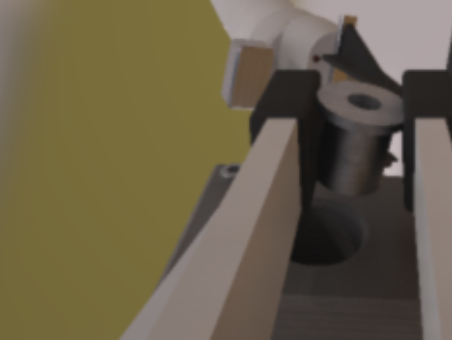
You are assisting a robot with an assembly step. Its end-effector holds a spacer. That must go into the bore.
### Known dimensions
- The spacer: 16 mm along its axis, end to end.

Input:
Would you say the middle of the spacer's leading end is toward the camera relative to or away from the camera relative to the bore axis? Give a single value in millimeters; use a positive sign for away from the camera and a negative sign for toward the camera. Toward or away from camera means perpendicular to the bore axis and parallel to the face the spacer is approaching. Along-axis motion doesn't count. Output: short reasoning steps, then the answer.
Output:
Leading end at [347, 175], bore at [317, 228]
Gap along the axis ≈ 8.3 mm
Pushed straight in, it lands at [344, 211]
Its miss has a component of 19.3 px away from the camera
Scale that way ≈ 3.21 px/mm
Offset = 19.3 / 3.21 = 6.0 mm
Final answer: 6.0
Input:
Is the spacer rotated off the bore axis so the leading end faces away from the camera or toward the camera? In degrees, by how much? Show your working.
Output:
If it were straight, the spacer would be seen about 58° from end-on
It's seen about 59° from end-on
Its tail end leans 59 - 58 = 1° away from the camera, so its leading end points toward the camera
Final answer: Toward, 1°
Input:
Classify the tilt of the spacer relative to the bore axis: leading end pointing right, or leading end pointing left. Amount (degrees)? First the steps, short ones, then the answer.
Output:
Leading end at [347, 175]
10 mm back along its center line: [358, 131]
If it were straight, that would be at [352, 130]
The difference has a component of 5.9 px right
At about 5.05 px/mm, that's 5.9 / 5.05 = 1.2 mm
Its tail end leans asin(1.2 / 10) = 7° that way, so its leading end points left
Final answer: Left, 7°
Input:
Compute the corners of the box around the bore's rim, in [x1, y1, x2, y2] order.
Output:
[271, 200, 363, 261]
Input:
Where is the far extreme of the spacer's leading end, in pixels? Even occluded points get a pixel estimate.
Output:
[348, 157]
